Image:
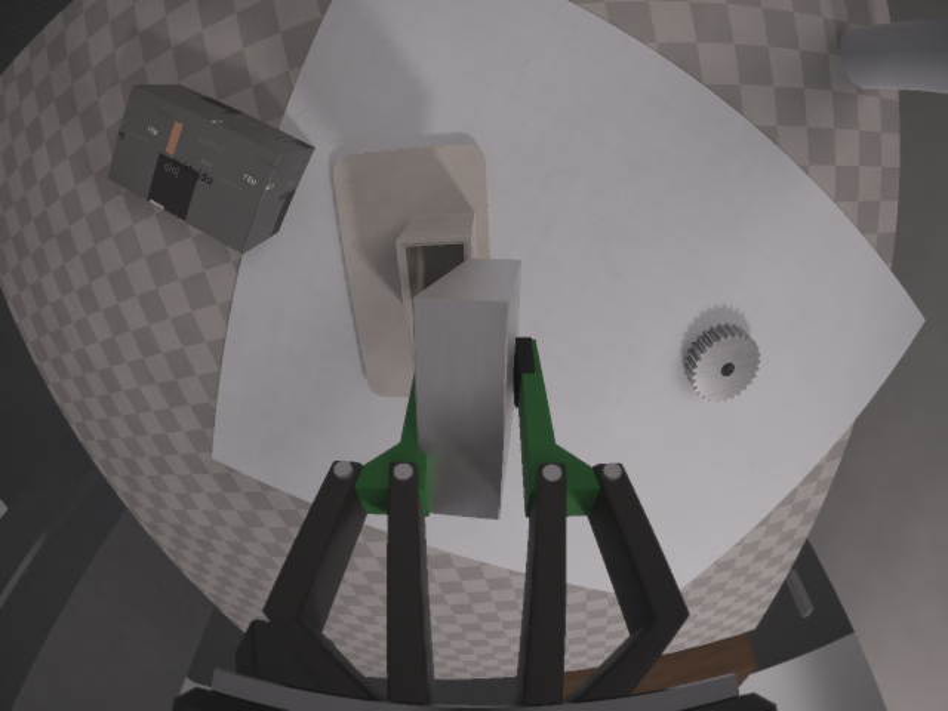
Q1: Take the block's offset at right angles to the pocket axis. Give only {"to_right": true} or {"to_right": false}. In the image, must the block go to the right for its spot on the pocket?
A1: {"to_right": false}
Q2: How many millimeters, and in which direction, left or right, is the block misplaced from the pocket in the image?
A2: 24 mm, right
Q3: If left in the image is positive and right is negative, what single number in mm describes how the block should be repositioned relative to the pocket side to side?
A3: +24 mm
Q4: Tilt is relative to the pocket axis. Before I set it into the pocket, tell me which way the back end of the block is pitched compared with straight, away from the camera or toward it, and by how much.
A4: Toward the camera by 10°
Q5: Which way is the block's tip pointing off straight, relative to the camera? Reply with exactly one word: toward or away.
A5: away
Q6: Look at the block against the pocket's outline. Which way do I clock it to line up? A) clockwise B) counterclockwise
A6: B
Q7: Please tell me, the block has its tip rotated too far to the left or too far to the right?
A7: Too far to the right.
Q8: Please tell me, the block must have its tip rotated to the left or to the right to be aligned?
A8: To the left.
